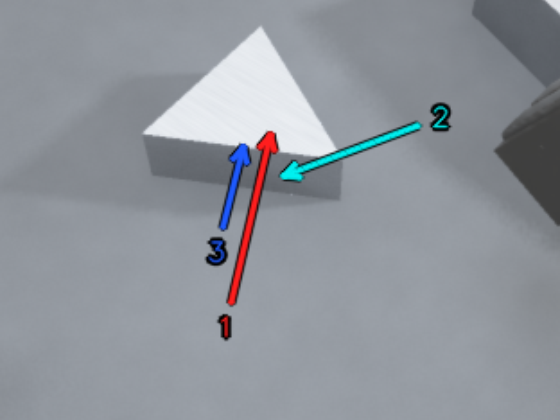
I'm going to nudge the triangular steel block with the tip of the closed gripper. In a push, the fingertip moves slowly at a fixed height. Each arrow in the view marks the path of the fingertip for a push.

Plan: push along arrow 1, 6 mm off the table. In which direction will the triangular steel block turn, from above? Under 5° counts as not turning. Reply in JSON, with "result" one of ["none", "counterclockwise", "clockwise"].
{"result": "counterclockwise"}

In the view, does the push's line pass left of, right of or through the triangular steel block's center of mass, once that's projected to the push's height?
Right of it

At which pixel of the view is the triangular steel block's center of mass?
[250, 125]

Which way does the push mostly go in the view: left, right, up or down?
up
